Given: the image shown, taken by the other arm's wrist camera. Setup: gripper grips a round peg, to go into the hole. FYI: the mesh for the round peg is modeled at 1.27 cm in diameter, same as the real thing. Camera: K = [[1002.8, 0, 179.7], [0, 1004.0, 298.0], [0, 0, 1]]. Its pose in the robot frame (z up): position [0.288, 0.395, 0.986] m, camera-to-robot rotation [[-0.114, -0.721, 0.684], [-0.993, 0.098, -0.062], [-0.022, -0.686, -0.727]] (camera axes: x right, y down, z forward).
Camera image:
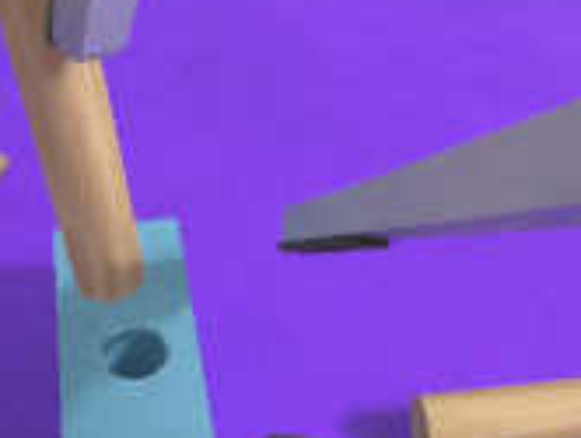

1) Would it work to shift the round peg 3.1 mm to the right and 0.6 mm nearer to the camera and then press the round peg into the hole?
No. Swing the round peg's tail end 6° to the right, pivoting on its lower end. Then make that move, and slide it straight in.

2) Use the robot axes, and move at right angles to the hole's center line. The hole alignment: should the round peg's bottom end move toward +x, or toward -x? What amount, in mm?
0.6 mm -x

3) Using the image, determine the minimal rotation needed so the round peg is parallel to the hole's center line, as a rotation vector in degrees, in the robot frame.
[6, 0, 0]

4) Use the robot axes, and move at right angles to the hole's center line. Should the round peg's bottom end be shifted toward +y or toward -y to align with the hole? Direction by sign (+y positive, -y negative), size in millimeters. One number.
-3.1

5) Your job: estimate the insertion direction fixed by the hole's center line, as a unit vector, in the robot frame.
[0.00, 0.00, -1.00]
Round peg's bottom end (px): [109, 275]
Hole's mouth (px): [133, 351]
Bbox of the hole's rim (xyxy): [100, 327, 166, 377]
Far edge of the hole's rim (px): [131, 327]
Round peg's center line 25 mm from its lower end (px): [83, 168]
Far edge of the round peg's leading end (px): [107, 251]
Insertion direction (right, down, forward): [0.02, 0.69, 0.73]
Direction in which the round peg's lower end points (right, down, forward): [0.12, 0.67, 0.73]
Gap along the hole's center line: 20.9 mm
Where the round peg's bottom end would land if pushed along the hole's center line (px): [117, 351]
